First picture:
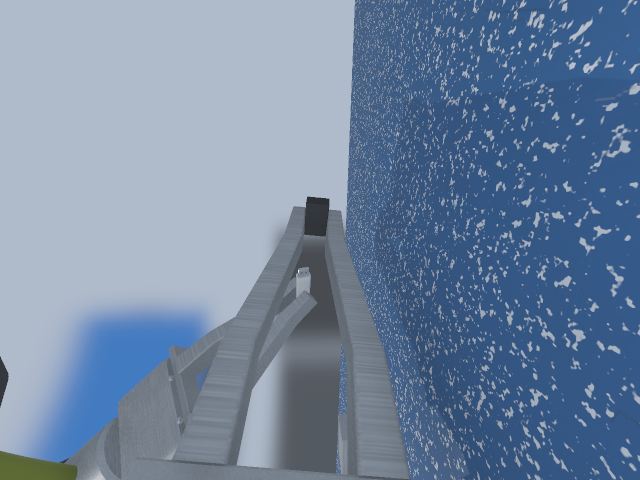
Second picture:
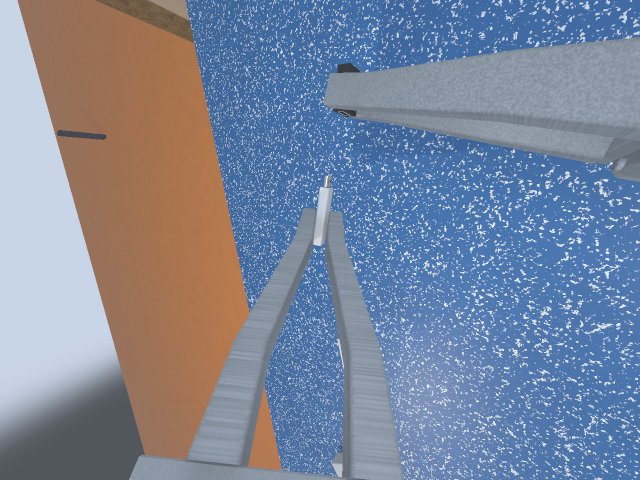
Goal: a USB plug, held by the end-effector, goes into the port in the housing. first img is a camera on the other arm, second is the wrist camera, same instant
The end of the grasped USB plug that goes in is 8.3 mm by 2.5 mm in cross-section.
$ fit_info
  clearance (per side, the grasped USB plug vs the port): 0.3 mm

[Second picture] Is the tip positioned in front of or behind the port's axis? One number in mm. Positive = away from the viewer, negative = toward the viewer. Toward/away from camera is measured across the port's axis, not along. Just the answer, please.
-3.9
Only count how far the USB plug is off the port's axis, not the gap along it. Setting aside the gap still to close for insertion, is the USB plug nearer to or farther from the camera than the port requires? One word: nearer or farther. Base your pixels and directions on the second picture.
nearer
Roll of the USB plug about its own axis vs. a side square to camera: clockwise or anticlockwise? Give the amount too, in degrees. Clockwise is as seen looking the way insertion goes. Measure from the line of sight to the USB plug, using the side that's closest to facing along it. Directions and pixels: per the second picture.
Unclear from this view: probably between 4° clockwise and 31° anticlockwise. A closer look or another angle would help.
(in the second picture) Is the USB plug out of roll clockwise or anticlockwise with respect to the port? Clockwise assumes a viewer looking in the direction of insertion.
Clockwise
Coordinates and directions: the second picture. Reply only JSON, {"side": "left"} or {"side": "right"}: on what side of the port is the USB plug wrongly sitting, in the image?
{"side": "left"}
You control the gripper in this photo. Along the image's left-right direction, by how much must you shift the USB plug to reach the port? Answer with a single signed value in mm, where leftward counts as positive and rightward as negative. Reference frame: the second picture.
-4.8 mm
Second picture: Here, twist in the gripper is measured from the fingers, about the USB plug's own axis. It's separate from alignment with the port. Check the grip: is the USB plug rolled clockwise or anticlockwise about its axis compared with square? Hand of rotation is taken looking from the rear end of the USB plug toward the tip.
Anticlockwise
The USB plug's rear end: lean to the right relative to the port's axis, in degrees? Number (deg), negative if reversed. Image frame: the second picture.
-1
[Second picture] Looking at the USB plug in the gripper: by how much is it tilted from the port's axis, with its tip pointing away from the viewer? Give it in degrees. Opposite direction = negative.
-2
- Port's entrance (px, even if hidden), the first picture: (315, 232)
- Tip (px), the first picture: (303, 268)
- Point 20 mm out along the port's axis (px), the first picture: (312, 254)
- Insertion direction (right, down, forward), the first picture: [0.08, -0.78, -0.62]
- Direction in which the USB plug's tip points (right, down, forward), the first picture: [0.06, -0.76, -0.65]
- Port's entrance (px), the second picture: (344, 113)
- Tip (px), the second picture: (328, 175)
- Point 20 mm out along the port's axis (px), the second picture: (339, 149)
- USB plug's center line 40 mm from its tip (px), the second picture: (319, 238)
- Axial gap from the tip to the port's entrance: 36.5 mm
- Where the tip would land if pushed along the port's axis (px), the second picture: (336, 111)
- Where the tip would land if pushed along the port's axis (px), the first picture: (306, 229)
